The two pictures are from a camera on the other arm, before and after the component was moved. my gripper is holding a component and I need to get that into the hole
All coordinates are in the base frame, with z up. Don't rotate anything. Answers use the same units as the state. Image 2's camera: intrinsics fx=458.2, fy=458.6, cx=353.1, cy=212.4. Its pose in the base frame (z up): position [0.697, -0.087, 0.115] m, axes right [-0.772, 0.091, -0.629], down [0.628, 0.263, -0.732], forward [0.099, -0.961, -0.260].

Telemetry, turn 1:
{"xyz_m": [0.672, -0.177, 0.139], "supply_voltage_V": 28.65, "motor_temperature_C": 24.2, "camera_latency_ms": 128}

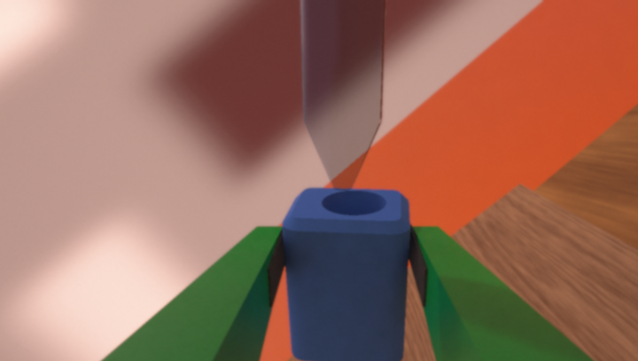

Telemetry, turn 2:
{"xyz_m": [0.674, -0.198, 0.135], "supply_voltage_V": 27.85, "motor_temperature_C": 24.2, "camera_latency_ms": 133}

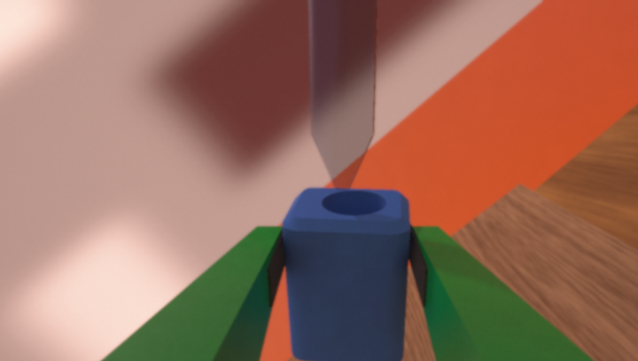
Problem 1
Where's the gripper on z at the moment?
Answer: 0.135
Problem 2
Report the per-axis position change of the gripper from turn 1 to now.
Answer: [0.002, -0.021, -0.004]
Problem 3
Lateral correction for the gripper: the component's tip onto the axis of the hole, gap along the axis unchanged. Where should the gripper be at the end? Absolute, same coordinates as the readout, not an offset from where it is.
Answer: [0.671, -0.201, 0.133]
